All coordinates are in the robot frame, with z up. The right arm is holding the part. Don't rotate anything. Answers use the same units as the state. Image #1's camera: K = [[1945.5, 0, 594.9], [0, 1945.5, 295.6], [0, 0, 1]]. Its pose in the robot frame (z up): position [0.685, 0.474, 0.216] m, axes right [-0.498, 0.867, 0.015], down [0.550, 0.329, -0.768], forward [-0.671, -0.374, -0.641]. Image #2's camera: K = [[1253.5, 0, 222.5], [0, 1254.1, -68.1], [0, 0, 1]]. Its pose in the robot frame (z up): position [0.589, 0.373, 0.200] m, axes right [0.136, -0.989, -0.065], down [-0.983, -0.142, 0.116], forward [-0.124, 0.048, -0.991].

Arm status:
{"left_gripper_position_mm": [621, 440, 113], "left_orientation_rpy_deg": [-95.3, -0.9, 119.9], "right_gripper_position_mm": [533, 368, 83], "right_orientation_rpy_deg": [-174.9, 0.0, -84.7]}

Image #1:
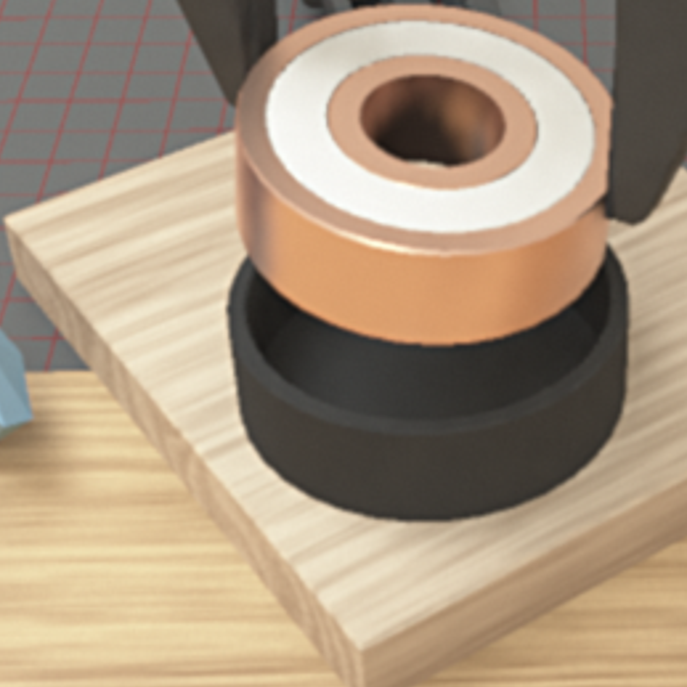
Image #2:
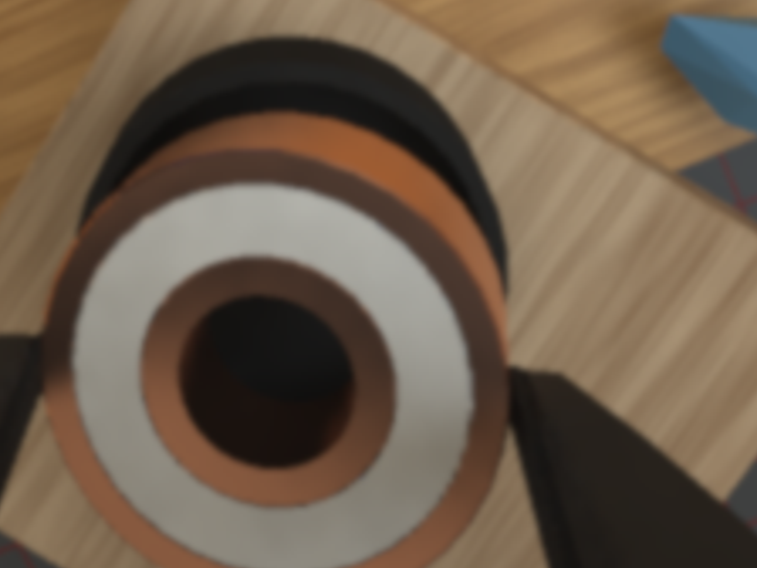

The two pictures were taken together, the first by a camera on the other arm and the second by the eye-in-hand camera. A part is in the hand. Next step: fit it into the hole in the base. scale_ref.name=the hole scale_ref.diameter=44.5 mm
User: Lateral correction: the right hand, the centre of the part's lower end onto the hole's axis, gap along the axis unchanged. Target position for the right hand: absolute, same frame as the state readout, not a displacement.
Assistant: [533, 368, 83]
